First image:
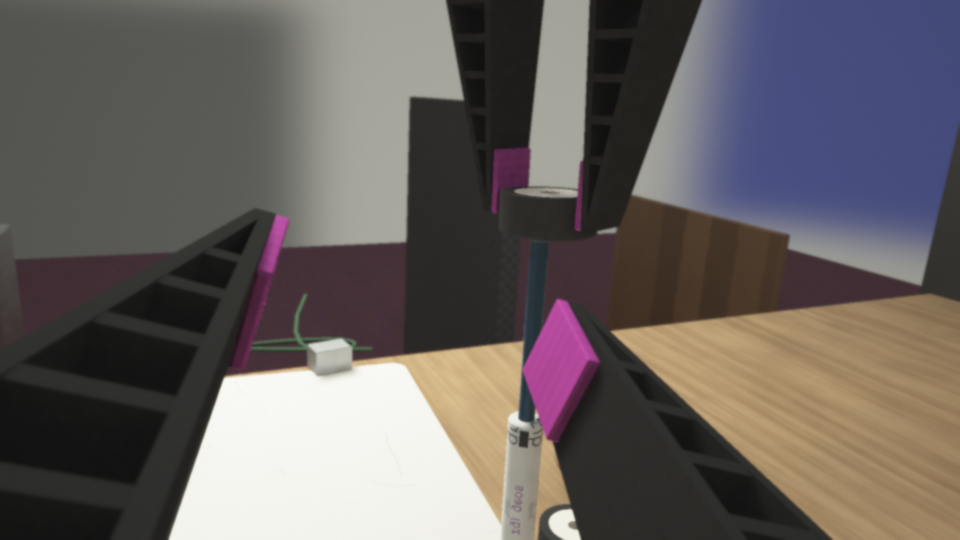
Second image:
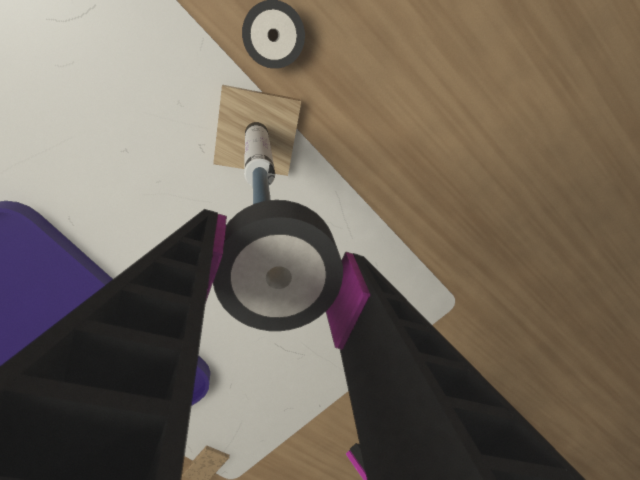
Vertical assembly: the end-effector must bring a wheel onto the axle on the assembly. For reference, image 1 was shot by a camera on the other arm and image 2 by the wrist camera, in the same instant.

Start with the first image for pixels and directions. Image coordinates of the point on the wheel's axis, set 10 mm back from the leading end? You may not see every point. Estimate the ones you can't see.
(549, 200)
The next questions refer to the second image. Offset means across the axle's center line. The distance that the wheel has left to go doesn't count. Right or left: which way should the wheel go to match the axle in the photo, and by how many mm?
Left, 2.7 mm
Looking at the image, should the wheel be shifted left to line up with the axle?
Yes
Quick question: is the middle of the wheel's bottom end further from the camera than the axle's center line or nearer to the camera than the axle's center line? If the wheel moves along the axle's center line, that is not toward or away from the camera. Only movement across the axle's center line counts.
further
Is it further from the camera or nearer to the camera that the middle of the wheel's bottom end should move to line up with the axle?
nearer
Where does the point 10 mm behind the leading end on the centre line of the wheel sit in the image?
(278, 272)
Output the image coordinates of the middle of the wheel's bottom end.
(276, 254)
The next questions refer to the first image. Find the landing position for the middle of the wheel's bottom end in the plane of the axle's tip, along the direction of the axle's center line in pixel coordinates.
(546, 242)
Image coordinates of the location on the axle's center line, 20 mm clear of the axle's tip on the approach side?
(544, 178)
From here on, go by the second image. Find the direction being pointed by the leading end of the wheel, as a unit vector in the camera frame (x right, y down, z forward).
[-0.12, -0.42, 0.90]
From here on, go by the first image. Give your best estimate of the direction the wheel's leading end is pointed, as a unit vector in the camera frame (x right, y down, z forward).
[-0.03, 0.97, 0.24]
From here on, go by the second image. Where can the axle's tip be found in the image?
(265, 243)
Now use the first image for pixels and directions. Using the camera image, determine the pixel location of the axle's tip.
(540, 240)
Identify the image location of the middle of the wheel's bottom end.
(547, 232)
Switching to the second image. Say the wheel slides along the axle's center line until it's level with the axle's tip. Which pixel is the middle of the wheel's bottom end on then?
(276, 248)
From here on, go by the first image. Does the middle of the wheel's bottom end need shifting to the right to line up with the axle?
no
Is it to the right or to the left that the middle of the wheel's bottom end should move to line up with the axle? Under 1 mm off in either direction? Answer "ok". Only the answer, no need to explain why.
left
